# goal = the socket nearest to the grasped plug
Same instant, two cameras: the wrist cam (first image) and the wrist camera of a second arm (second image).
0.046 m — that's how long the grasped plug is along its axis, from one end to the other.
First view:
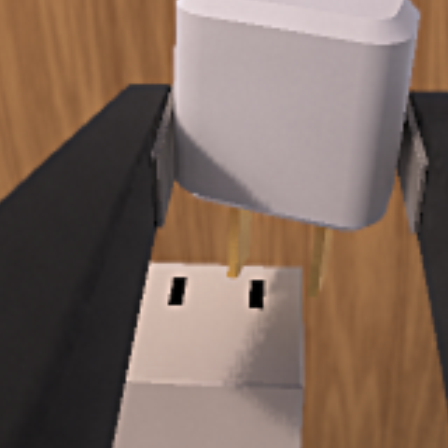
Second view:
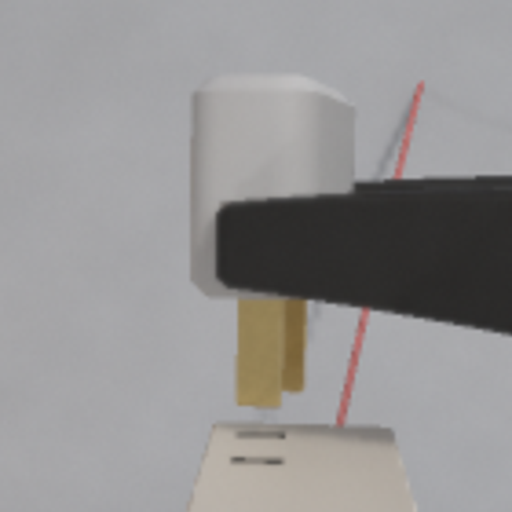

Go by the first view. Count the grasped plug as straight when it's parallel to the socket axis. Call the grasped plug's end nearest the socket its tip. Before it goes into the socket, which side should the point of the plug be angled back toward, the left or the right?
It should be angled back toward the right.
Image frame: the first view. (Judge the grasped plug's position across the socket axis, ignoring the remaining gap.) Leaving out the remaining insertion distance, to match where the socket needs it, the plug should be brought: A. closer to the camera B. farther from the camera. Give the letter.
B
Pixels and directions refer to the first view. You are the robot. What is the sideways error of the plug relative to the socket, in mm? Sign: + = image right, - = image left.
+9.5 mm
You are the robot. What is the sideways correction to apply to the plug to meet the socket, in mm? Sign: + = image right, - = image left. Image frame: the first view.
-9.5 mm
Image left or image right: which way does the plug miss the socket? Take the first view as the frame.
Image right
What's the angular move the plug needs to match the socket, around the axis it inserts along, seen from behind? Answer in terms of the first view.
15 degrees counterclockwise
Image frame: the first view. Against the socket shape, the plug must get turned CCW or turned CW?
CCW
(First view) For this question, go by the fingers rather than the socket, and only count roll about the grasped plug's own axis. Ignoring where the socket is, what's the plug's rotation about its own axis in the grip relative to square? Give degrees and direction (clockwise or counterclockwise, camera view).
15° clockwise
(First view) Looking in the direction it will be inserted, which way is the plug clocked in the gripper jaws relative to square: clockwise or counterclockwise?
Clockwise
